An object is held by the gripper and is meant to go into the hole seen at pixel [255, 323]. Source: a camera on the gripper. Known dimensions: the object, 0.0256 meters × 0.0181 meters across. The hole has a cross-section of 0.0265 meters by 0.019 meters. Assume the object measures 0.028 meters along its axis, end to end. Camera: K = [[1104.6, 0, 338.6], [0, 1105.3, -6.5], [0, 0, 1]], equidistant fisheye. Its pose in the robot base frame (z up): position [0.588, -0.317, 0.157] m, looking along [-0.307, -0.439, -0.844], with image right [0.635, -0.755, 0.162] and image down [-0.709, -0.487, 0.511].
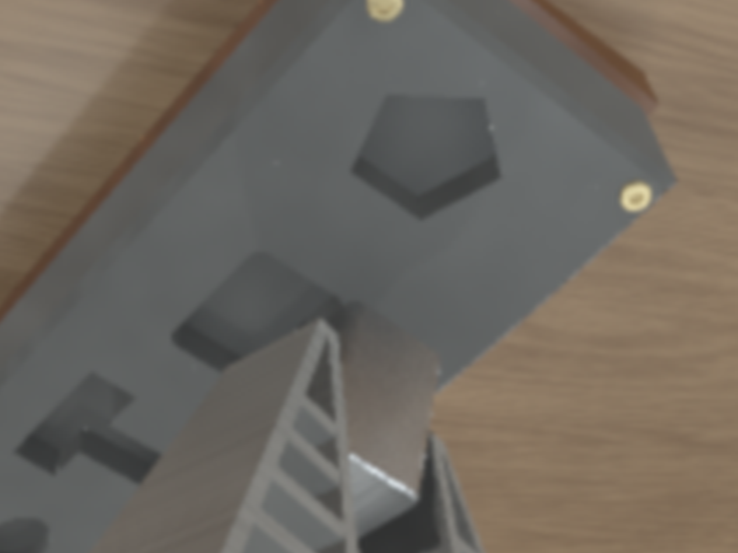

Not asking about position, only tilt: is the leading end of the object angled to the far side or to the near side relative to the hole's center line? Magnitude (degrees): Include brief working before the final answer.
If it were straight, the object would be seen about 43° from end-on
It's seen about 47° from end-on
Its back end leans 47 - 43 = 4° to the far side, so its leading end points to the near side
=> Near side, 4 degrees

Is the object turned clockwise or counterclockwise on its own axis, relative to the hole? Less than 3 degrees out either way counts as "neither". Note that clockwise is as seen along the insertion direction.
neither

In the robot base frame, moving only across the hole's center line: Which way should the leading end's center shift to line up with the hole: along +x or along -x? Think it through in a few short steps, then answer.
Move right ≈ -15.7 mm, along [0.60, -0.78, 0.17]
Move to the far side ≈ 2.0 mm, along [-0.80, -0.58, 0.12]
x: -15.7 × 0.6 + 2.0 × -0.8 = -11.0 mm
=> -x

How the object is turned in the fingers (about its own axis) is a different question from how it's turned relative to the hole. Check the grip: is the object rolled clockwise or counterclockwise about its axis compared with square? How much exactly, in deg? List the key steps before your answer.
Across its leading end, its midline runs from [305, 336] to [393, 396]
Square in the fingers, that would run from [316, 330] to [381, 402]
So it's rolled about 16° counterclockwise
=> Counterclockwise, 16 degrees

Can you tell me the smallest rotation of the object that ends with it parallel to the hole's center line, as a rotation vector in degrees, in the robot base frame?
[6, 9, -2]

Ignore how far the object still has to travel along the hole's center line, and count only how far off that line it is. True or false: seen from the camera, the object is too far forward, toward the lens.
True

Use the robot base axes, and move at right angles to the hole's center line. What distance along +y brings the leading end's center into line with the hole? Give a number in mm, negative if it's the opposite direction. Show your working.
Move right ≈ -15.7 mm, along [0.60, -0.78, 0.17]
Move to the far side ≈ 2.0 mm, along [-0.80, -0.58, 0.12]
y: -15.7 × -0.78 + 2.0 × -0.58 = 11.1 mm
=> 11.1

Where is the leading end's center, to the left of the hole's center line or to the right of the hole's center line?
Right

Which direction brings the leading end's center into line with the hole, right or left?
Left

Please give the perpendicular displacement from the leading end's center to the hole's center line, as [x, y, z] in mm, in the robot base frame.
[-10.9, 11.2, -2.4]

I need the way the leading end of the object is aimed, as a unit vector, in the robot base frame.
[0.16, -0.31, -0.94]

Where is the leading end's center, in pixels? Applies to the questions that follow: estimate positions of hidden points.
[350, 367]

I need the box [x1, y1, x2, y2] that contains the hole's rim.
[164, 246, 349, 391]

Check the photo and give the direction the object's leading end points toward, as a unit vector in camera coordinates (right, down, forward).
[0.18, -0.45, 0.88]

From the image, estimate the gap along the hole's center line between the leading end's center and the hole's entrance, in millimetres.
12.2 mm

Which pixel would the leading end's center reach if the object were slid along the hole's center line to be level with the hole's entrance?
[349, 318]

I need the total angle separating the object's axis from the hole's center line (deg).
11 degrees
